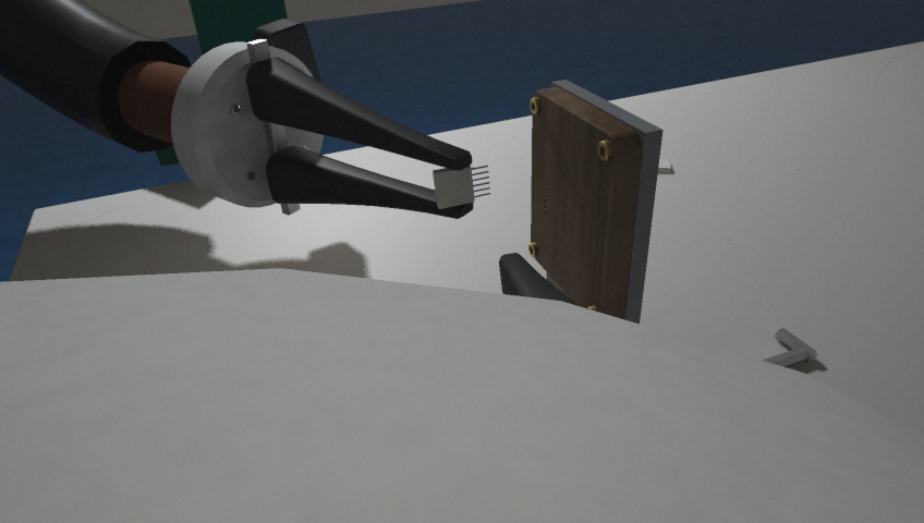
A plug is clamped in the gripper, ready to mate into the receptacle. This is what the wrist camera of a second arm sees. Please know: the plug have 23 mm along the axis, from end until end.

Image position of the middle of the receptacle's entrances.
(545, 198)
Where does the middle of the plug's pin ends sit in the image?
(489, 179)
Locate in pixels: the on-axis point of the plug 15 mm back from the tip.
(454, 186)
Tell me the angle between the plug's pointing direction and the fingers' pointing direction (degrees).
49
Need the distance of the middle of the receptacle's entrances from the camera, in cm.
24.9 cm
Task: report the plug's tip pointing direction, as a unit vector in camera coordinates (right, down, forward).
[0.97, -0.21, 0.13]
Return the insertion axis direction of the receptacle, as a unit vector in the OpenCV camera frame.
[0.94, -0.21, 0.26]
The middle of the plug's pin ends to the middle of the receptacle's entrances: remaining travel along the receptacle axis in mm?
12.7 mm
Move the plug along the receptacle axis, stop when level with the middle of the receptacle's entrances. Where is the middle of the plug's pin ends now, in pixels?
(517, 174)
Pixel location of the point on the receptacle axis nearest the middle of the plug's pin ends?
(515, 204)
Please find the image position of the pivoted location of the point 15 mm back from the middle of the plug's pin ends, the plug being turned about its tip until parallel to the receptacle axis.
(455, 185)
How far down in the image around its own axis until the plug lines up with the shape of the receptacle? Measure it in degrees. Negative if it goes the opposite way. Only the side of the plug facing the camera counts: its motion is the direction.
-2
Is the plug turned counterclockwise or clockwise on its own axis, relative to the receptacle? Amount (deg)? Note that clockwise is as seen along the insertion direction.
2 degrees clockwise
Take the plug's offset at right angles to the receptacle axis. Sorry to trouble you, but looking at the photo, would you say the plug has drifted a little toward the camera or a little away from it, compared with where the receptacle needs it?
away
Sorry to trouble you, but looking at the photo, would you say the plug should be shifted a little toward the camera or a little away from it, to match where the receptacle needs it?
toward
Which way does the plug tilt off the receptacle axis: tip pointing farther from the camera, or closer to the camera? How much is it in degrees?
8 degrees closer
